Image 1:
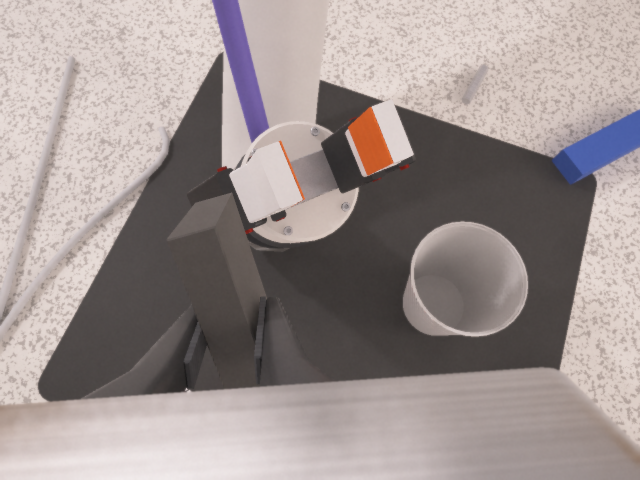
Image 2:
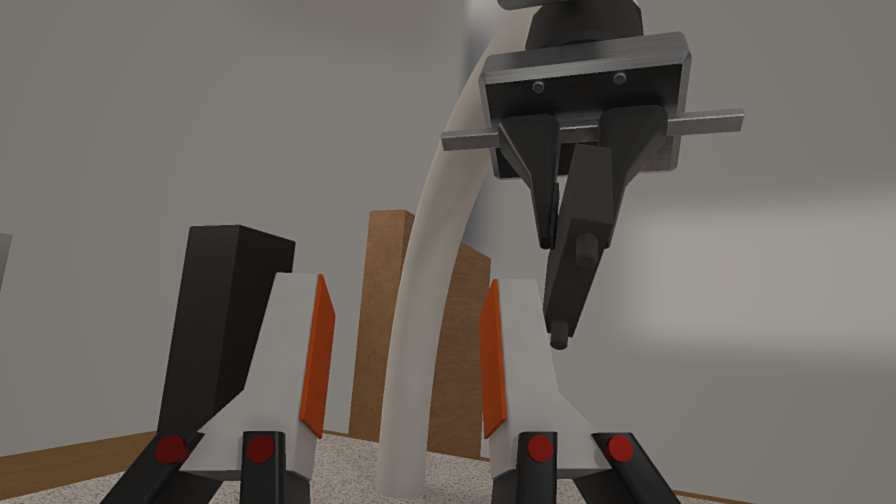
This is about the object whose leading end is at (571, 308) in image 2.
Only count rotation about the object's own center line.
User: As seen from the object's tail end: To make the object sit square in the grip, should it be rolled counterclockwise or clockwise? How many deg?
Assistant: clockwise, 13°

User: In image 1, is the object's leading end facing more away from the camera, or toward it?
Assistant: away
